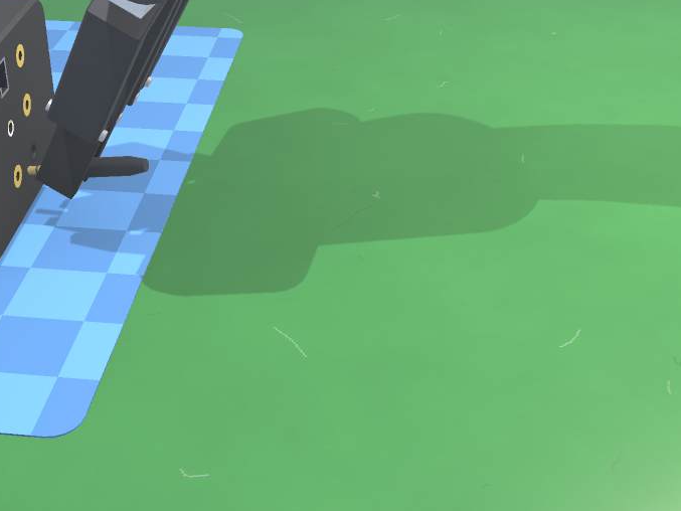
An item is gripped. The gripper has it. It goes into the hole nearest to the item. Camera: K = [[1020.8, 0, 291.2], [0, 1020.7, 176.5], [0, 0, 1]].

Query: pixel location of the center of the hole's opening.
(17, 176)
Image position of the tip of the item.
(28, 170)
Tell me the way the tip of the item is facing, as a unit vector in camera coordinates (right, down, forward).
[-0.96, 0.04, 0.29]
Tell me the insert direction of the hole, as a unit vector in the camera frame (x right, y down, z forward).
[-1.00, -0.04, 0.07]
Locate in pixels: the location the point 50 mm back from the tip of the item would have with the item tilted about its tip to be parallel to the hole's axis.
(147, 175)
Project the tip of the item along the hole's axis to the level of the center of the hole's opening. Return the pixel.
(21, 170)
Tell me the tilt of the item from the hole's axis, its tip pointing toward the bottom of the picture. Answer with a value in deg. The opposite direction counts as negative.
+4
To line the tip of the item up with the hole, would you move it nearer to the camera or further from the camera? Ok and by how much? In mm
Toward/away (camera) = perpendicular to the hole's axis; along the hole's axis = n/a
Nearer, 4 mm
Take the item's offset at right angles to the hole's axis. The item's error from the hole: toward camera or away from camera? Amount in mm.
Away from camera, 4 mm.
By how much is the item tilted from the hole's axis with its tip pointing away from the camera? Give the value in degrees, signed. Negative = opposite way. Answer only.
+13
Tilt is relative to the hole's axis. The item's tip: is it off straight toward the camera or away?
Away, by 13°.
